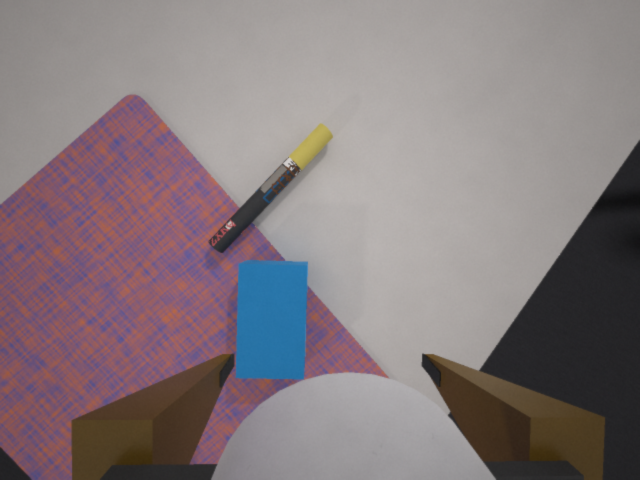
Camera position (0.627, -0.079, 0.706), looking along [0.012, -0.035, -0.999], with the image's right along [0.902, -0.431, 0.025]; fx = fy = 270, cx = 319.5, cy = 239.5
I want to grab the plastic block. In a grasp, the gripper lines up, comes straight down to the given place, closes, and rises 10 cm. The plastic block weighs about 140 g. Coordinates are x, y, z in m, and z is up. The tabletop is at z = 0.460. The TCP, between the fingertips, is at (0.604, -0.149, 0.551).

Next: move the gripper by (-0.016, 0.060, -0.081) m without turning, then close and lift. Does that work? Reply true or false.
true
